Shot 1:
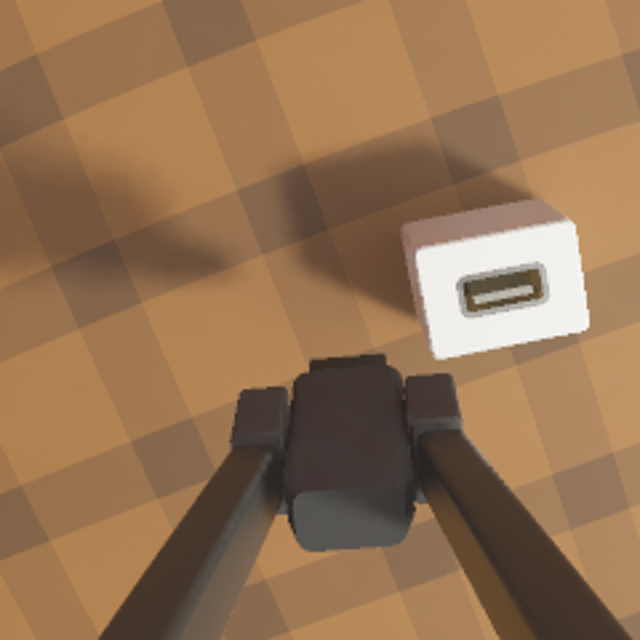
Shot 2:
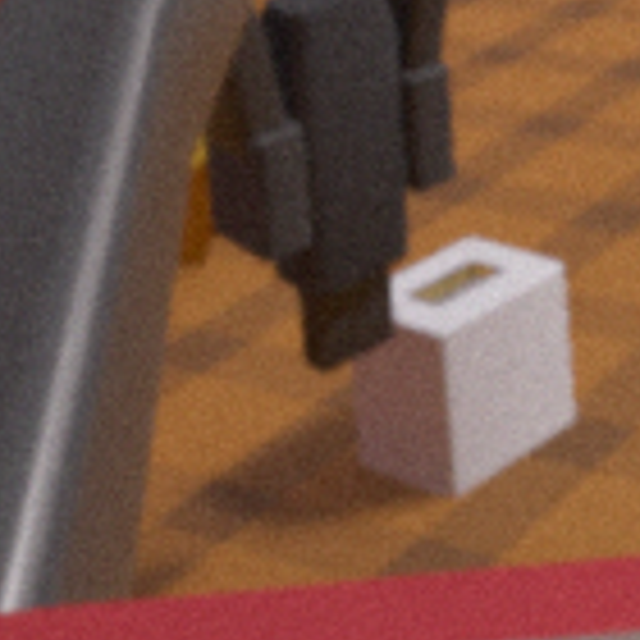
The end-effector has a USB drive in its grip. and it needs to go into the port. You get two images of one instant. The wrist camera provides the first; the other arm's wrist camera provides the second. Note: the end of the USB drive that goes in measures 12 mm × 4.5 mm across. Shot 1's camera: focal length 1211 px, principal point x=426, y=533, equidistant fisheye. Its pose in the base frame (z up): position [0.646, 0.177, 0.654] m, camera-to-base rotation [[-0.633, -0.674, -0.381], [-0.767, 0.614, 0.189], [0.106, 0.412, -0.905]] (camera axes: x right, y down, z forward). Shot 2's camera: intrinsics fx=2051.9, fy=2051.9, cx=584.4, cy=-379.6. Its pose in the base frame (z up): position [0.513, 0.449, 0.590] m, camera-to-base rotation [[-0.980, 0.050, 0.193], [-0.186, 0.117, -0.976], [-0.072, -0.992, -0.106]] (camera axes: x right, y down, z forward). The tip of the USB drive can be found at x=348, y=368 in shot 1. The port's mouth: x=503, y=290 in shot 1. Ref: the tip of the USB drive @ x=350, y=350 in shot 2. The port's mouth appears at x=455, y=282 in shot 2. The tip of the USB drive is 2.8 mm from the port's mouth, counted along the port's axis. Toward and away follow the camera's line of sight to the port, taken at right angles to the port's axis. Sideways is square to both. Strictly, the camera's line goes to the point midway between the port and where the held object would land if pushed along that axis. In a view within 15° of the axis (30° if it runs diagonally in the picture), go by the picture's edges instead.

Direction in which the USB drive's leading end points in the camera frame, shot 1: [-0.06, -0.49, 0.87]

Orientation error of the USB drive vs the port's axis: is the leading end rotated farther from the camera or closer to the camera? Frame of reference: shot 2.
Farther

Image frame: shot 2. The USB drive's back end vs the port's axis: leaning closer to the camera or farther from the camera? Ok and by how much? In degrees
Closer, 6°

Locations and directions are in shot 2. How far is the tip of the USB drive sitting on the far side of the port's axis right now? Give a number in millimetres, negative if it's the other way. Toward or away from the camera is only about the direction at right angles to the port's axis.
-23

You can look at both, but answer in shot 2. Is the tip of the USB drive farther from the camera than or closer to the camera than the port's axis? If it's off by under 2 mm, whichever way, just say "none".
Closer

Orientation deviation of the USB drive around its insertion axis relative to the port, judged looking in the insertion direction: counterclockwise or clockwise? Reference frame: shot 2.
clockwise
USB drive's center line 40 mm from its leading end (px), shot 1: x=349, y=484
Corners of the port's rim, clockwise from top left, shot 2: x=411, y=295, x=472, y=262, x=498, y=270, x=437, y=303
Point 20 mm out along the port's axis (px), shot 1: x=526, y=321
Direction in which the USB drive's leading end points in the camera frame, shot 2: [0.05, 0.98, 0.20]
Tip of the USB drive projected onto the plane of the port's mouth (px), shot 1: x=348, y=364
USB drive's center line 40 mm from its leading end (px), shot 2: x=327, y=61
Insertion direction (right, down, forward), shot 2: [0.07, 0.99, 0.11]
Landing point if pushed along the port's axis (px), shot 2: x=352, y=371

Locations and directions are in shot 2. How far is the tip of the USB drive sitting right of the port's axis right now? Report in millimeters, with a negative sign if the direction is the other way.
-15

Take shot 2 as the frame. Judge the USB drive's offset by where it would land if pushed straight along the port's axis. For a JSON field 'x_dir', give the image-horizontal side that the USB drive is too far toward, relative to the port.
left
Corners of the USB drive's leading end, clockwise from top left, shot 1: x=309, y=358, x=385, y=352, x=387, y=378, x=312, y=384

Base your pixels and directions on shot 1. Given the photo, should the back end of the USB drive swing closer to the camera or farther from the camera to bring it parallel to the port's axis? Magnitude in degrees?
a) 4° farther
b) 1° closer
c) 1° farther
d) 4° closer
d

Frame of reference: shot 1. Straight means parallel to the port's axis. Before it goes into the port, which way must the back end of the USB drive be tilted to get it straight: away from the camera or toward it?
The back end must be tilted 4° toward the camera.
